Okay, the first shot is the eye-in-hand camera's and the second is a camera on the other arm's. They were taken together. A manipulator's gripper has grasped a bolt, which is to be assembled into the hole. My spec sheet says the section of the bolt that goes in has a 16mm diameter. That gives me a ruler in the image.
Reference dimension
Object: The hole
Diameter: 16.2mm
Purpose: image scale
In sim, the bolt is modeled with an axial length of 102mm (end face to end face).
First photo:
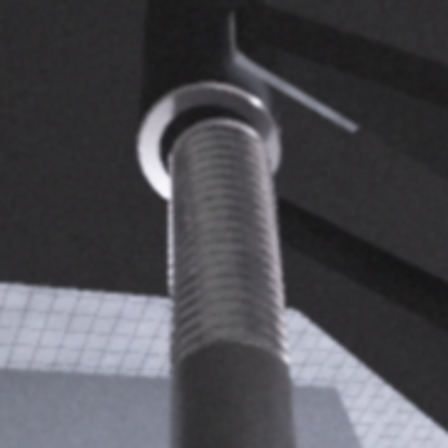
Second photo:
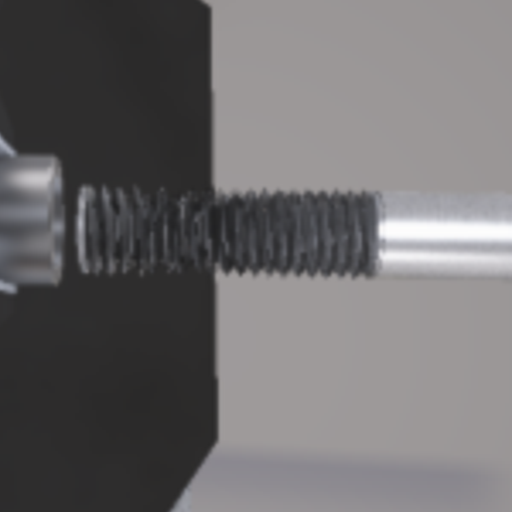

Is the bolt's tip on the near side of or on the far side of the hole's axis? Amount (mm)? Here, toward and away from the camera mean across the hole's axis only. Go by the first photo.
0.8 mm to the near side
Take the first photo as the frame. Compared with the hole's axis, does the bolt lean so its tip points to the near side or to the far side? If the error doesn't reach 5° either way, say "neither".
neither
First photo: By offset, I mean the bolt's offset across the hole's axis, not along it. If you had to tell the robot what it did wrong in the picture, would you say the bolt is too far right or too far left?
I'd say it's too far right.
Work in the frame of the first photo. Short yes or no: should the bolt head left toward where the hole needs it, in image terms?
Yes
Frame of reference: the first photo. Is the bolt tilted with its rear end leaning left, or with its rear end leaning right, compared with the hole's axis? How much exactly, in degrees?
1° right
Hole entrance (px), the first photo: [209, 151]
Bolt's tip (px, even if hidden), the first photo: [220, 162]
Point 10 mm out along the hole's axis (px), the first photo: [209, 187]
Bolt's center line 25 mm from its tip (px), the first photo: [225, 259]
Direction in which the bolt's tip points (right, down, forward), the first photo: [-0.06, -0.75, 0.66]
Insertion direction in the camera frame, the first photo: [-0.04, -0.75, 0.67]
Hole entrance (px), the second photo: [57, 221]
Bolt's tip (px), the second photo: [81, 230]
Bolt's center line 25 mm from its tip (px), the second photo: [223, 232]
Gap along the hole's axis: 4.3 mm
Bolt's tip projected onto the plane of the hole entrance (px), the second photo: [57, 229]
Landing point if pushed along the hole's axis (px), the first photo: [220, 147]
